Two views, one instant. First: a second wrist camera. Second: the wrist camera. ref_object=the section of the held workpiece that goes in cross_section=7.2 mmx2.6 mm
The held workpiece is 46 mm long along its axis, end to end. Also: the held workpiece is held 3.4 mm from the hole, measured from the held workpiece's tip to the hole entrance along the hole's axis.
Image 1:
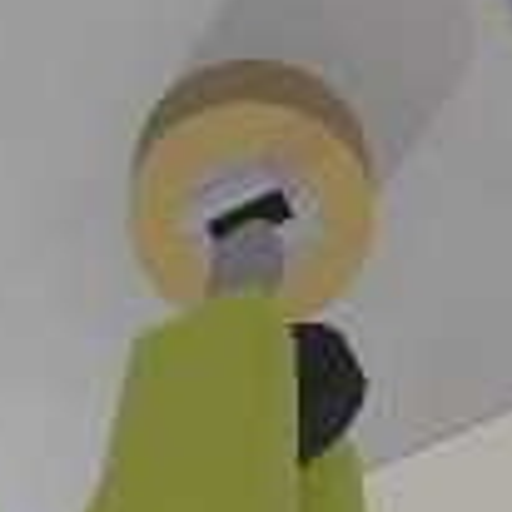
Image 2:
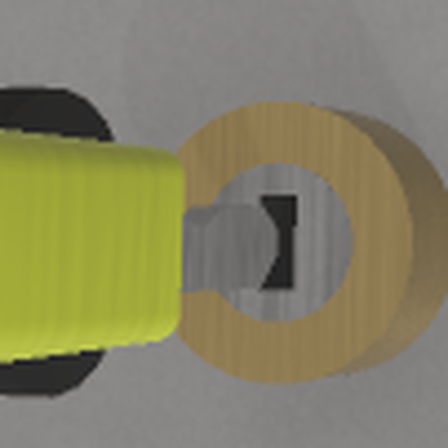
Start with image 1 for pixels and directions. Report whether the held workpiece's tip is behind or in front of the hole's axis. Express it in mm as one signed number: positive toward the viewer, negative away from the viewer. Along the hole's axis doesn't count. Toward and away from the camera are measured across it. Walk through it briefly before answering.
Image 1: tip at [250, 234], hole at [249, 219]
Image 2: tip at [261, 242], hole at [277, 242]
Let g be the gap along the axis, d the offset away from image 1's camera, and s the offset to the right in image 1
s ≈ 0.1 mm
In image 1 it looks 1.4 mm out along the axis: 0.39 g + 0.92 d = 1.4
In image 2 it looks 1.2 mm out along the axis: 0.38 g - 0.8 d - 0.46 s = 1.2
Solving: g = 3.4 mm, d = 0.1 mm
Final answer: -0.1
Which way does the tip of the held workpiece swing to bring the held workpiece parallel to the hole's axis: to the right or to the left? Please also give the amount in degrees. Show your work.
Tip at [250, 234]
10 mm back along its center line: [249, 279]
If it were straight, that would be at [249, 279]
The difference has a component of 0.2 px to the left
At about 11.2 px/mm, that's 0.2 / 11.2 = 0.0 mm
Its back end leans asin(0.0 / 10) = 0° that way
Final answer: 0 deg
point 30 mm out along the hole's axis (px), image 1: [246, 362]
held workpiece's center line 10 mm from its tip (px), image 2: [208, 242]
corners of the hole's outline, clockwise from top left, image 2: [259, 194], [297, 195], [294, 291], [256, 290]
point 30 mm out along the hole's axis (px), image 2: [103, 242]
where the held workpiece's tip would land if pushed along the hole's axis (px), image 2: [278, 242]
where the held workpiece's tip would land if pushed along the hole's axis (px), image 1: [251, 220]
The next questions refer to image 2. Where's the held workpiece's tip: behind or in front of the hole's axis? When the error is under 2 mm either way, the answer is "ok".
ok
